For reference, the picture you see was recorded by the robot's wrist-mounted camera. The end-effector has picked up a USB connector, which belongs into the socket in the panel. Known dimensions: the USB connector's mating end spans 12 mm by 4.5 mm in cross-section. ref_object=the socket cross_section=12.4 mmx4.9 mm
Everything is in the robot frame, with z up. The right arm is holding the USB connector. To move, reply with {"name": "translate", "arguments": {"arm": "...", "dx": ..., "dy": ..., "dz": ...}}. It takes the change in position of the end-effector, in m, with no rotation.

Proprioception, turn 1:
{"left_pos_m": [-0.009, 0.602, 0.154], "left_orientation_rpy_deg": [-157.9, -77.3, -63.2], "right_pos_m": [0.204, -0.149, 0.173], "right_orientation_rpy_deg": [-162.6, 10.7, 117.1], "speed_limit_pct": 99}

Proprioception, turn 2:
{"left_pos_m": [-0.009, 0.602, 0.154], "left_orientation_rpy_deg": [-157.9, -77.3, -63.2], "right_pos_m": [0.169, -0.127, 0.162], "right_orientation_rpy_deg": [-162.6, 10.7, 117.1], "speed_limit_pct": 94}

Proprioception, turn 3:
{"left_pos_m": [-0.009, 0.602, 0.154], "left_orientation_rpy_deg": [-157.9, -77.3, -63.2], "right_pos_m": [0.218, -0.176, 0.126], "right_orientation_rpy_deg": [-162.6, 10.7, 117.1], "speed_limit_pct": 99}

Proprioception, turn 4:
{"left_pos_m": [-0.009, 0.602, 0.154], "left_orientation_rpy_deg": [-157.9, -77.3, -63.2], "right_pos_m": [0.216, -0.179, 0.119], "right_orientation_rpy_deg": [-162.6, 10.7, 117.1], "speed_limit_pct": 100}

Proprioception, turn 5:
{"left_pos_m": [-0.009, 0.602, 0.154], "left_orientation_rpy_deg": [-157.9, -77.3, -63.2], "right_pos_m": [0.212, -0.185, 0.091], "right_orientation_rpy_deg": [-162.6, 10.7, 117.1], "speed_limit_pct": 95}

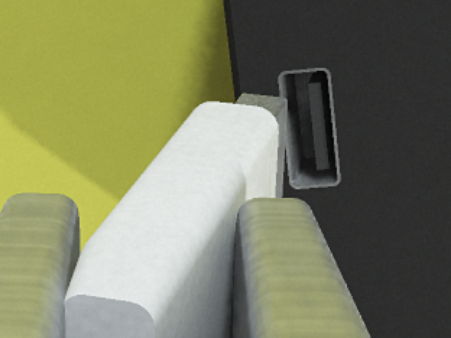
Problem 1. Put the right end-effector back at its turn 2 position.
{"name": "translate", "arguments": {"arm": "right", "dx": -0.043, "dy": 0.058, "dz": 0.071}}
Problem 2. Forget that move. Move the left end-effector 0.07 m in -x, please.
{"name": "translate", "arguments": {"arm": "left", "dx": -0.070, "dy": 0.000, "dz": 0.000}}
